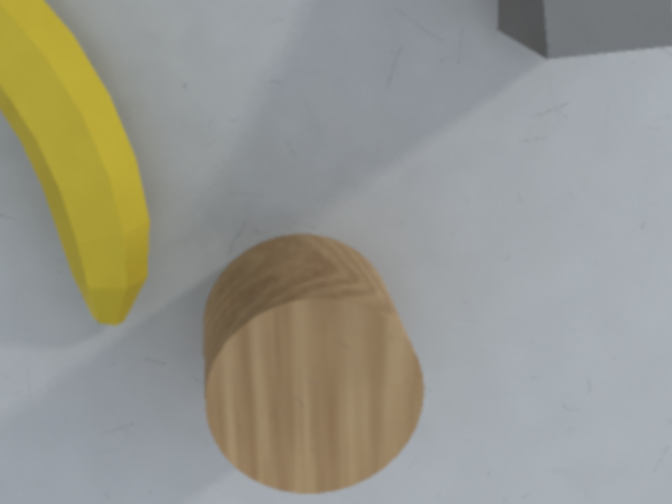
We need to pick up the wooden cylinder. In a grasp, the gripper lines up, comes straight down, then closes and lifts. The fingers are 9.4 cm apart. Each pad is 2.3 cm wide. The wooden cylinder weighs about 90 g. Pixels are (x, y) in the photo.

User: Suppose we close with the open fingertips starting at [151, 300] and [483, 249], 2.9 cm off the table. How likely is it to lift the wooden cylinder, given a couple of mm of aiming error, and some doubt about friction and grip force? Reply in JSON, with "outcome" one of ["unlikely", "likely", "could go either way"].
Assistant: {"outcome": "could go either way"}
